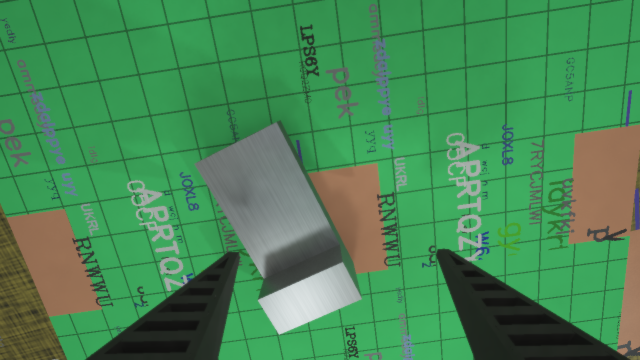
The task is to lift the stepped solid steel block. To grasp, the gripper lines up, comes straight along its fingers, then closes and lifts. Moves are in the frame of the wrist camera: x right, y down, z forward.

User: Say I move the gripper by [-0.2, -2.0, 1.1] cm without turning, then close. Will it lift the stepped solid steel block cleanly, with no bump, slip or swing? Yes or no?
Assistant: No
